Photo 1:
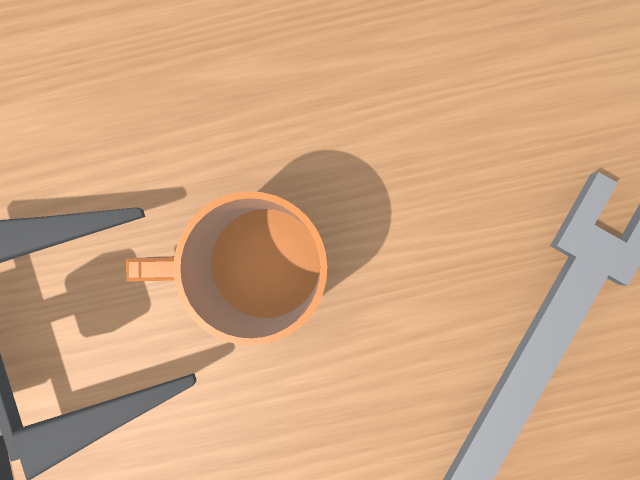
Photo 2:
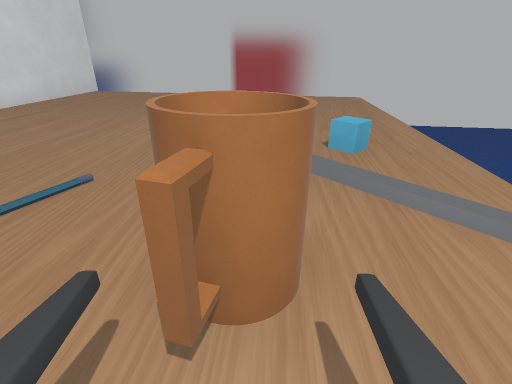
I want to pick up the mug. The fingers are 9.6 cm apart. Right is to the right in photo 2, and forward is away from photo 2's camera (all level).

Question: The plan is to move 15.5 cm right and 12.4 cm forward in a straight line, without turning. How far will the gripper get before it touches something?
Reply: About 3.0 cm
